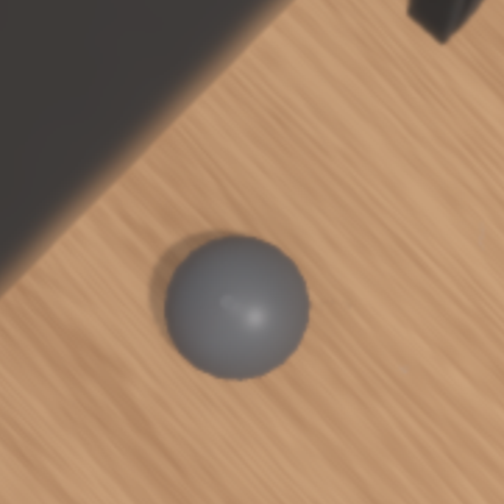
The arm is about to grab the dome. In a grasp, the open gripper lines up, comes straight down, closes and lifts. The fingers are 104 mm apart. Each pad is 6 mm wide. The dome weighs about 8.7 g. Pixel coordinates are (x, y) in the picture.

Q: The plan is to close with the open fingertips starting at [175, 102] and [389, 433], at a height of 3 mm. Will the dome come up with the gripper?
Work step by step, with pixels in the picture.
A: Way in: clear.
The fingers overlap it by 12 mm from their tips.
They meet a corner or a slope.
That's too steep for friction to hold.
Answer: No.
